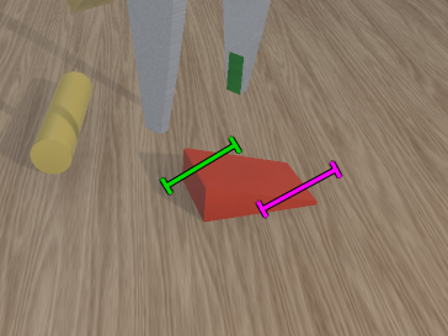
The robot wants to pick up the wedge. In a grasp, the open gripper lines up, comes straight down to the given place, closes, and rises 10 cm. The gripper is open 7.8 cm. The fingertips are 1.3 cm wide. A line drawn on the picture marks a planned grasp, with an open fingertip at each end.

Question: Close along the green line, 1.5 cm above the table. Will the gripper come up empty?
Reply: Yes
